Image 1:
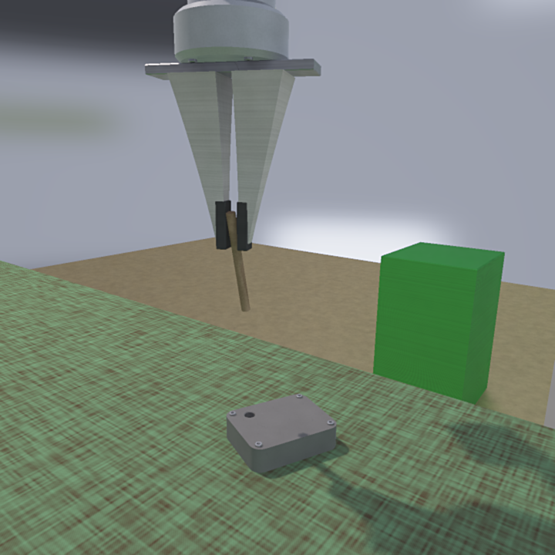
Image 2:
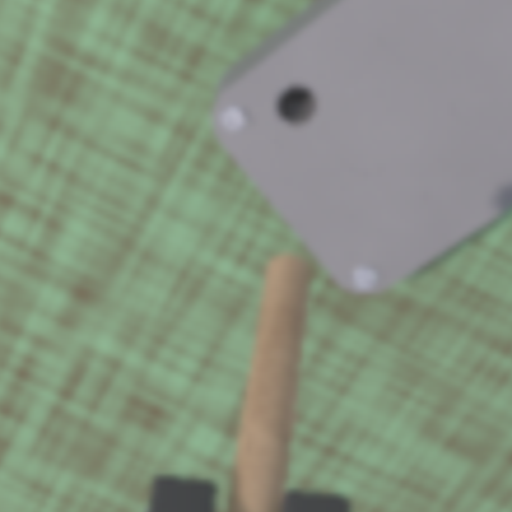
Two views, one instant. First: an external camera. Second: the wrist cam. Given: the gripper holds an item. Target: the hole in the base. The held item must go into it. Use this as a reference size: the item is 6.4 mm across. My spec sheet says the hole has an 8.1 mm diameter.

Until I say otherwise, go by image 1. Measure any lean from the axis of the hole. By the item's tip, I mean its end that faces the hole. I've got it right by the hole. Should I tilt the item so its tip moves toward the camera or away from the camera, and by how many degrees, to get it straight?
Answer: Tip toward the camera, 10.2°

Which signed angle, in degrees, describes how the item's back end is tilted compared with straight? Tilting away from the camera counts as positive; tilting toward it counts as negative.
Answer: -10.2°

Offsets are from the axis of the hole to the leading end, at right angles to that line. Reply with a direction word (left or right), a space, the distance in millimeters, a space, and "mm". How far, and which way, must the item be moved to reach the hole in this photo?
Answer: right 2.6 mm

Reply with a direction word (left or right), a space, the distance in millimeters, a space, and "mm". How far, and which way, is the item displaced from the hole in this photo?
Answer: left 2.6 mm

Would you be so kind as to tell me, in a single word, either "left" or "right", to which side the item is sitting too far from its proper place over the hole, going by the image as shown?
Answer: left

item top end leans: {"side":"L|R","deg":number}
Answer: {"side":"L","deg":7.6}

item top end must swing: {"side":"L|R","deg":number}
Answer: {"side":"R","deg":7.6}
